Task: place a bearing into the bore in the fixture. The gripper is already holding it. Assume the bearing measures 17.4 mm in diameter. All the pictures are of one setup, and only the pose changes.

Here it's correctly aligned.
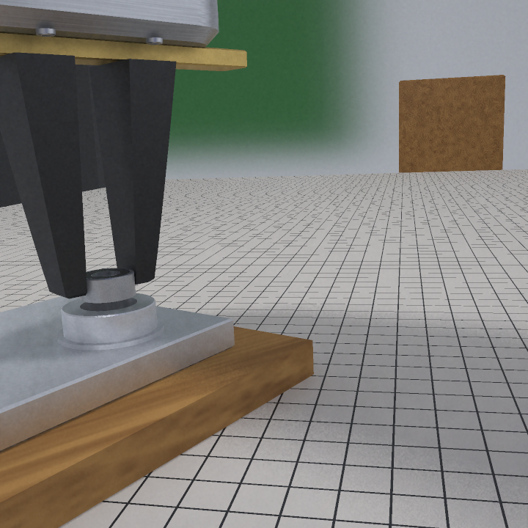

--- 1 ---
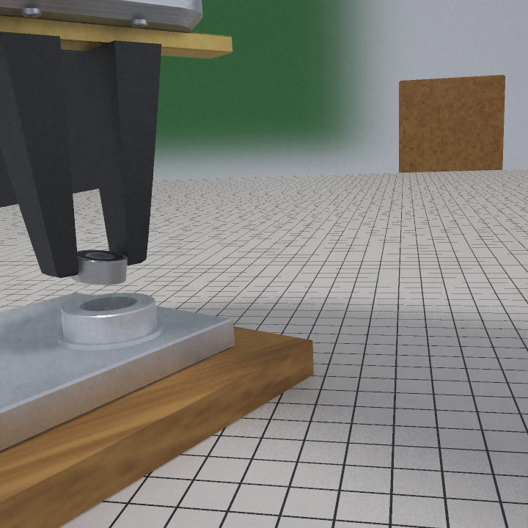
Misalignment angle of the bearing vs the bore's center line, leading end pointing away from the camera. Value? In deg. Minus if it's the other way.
3
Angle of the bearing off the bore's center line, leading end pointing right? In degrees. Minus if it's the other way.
-9
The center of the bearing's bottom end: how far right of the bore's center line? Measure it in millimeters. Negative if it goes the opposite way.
-2.4
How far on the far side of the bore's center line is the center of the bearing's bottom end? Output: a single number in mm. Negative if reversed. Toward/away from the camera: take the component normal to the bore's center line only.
3.9

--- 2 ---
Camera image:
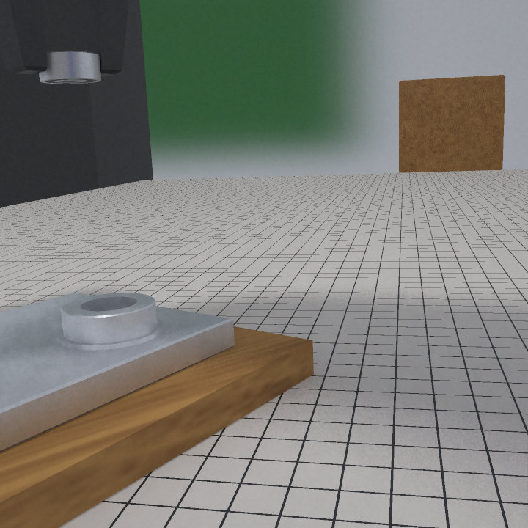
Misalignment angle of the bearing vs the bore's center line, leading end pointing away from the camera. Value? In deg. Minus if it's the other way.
0
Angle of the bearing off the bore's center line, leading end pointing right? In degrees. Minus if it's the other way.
0
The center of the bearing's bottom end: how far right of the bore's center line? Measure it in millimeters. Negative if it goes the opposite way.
-4.9
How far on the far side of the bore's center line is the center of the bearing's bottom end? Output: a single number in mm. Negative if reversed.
-2.0

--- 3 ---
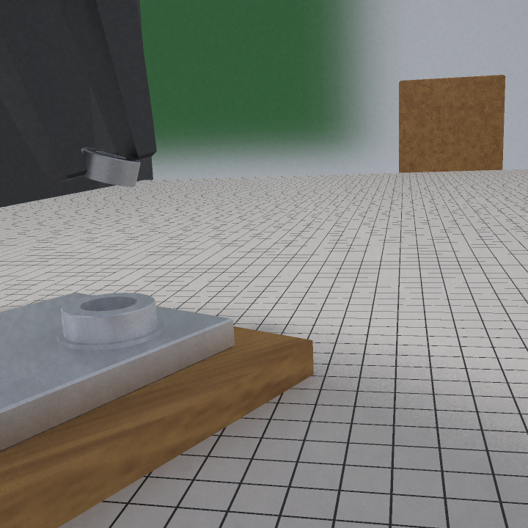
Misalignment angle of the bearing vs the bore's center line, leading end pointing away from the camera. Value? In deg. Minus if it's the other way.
5
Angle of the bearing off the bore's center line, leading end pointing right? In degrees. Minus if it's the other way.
-16
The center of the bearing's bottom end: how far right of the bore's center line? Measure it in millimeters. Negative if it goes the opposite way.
2.8
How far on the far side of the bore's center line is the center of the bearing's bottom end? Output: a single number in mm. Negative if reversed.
-7.0

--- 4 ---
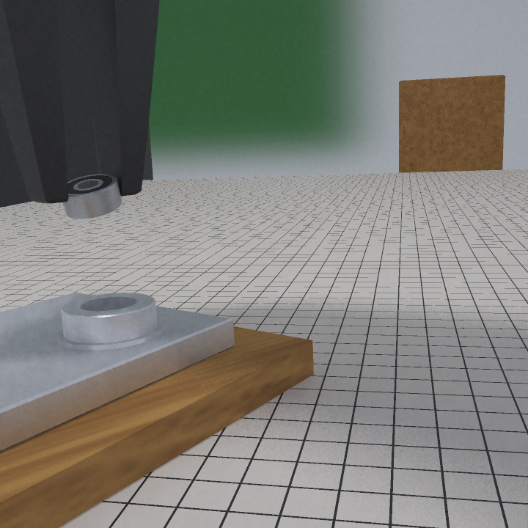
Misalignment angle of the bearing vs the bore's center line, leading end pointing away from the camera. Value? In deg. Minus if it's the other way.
16
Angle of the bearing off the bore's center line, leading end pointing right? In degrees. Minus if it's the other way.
8
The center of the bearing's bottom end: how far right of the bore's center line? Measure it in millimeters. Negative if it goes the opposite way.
-1.8
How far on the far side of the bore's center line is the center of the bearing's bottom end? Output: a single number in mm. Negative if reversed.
-0.8

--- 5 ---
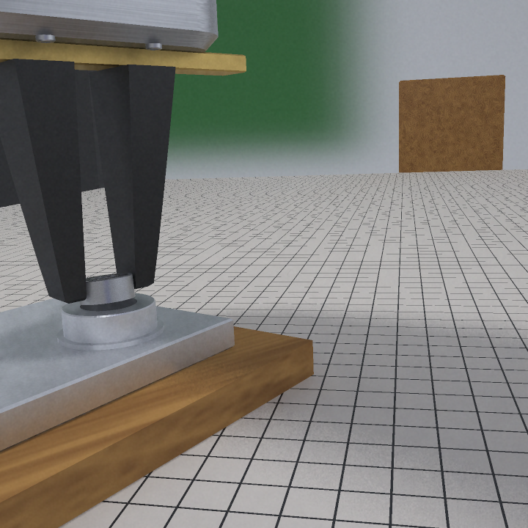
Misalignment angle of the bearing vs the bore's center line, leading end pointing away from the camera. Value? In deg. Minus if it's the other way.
-7
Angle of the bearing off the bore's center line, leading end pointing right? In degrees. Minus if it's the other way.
2
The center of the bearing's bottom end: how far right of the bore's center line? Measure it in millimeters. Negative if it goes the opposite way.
-0.2
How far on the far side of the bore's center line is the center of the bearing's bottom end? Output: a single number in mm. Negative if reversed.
0.1

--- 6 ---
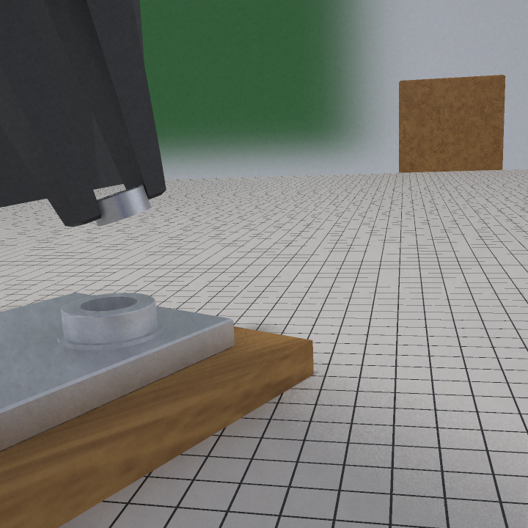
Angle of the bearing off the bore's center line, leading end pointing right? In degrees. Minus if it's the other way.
16
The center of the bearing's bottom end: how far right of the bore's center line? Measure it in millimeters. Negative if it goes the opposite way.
7.2
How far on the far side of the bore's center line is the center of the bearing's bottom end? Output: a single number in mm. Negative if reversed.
-3.6

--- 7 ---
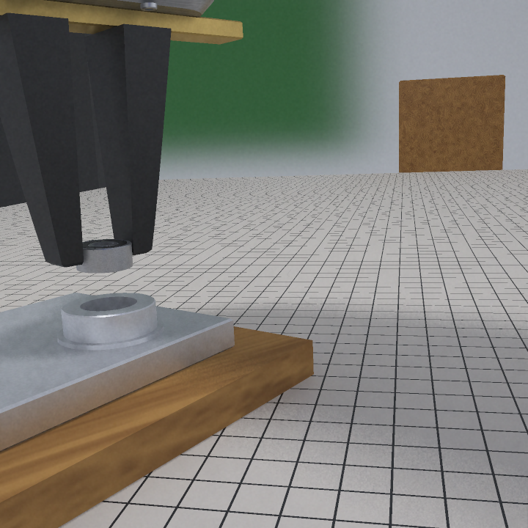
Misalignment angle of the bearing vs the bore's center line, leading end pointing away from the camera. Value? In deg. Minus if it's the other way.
2
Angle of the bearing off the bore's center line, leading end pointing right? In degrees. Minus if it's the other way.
-1
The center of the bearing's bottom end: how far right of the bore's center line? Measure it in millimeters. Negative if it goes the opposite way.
-0.1
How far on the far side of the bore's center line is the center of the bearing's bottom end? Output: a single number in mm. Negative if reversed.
-0.2
